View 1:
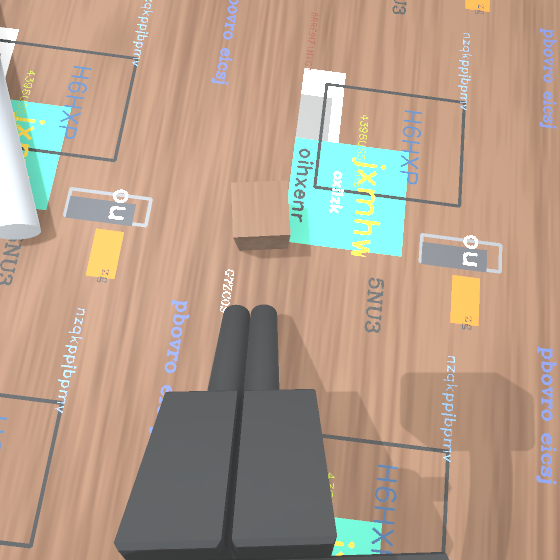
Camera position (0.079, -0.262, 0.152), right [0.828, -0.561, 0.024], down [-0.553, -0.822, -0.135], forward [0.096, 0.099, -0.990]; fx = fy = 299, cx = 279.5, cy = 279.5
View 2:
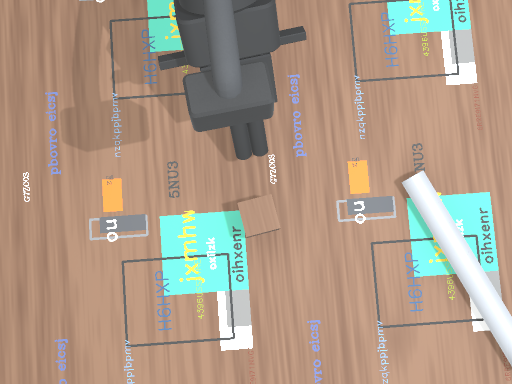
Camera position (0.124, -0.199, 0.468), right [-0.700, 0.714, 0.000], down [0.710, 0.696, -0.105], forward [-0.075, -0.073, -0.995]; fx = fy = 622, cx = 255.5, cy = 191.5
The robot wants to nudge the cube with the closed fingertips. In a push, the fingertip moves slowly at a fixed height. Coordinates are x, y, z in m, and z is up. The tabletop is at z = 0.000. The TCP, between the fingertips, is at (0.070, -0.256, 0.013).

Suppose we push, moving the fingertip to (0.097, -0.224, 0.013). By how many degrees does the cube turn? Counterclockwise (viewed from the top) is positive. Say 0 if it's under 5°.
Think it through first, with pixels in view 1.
The push goes from (250, 321) to (261, 233).
In view 1, it goes mostly up.
The center of mass is at (261, 218).
The push's line passes through the center of mass.
Pushing up, through the center of mass, slides it with almost no turn.
Answer: 0
